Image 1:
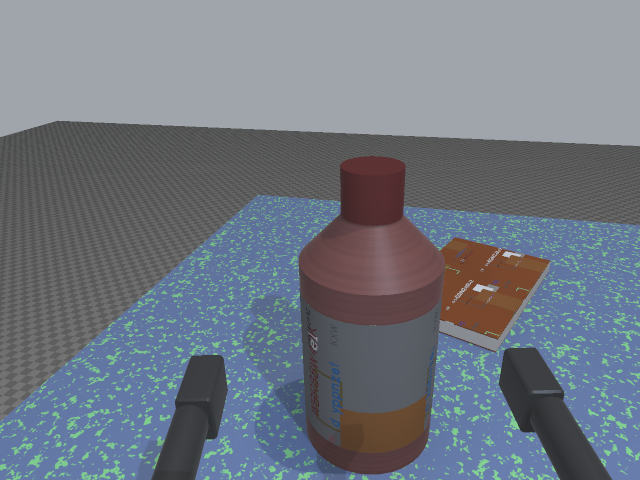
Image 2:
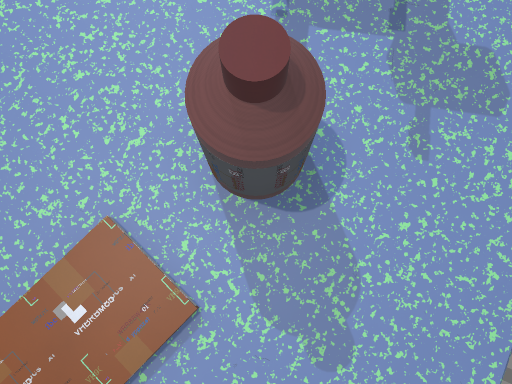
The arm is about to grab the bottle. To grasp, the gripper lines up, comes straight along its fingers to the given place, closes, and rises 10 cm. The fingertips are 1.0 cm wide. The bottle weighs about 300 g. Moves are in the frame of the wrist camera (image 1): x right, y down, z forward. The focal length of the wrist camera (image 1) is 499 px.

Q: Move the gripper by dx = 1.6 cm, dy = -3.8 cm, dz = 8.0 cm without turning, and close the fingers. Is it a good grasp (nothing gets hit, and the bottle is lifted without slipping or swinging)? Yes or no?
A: No

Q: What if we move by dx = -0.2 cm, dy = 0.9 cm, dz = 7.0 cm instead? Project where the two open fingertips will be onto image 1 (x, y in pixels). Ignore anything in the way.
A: [252, 348] and [432, 344]

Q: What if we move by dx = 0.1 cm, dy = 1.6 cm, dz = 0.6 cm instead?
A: [234, 425] and [497, 419]

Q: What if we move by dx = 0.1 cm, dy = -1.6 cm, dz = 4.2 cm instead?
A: [251, 296] and [459, 291]
